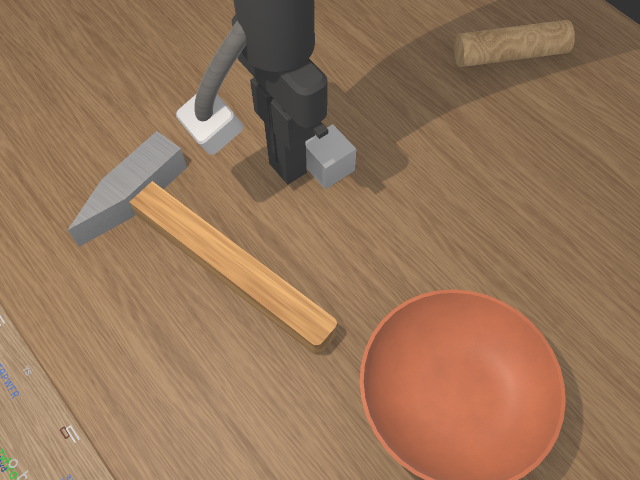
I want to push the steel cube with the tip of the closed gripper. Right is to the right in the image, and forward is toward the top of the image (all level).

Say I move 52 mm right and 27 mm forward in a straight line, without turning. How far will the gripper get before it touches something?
About 10 mm
